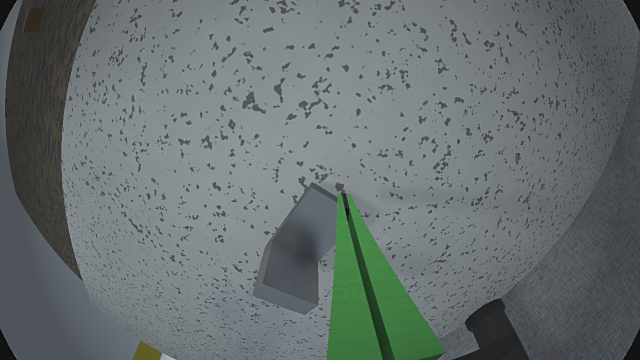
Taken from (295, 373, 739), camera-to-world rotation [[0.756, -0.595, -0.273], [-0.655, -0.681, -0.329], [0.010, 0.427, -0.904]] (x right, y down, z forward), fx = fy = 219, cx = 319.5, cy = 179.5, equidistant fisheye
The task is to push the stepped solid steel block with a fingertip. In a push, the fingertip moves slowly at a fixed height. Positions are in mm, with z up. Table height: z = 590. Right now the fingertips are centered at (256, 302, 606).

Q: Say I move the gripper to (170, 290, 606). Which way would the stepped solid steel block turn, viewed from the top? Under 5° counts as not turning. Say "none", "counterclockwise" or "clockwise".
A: counterclockwise

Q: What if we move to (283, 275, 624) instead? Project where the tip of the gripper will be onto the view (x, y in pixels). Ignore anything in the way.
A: (401, 216)

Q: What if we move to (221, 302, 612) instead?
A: (305, 232)
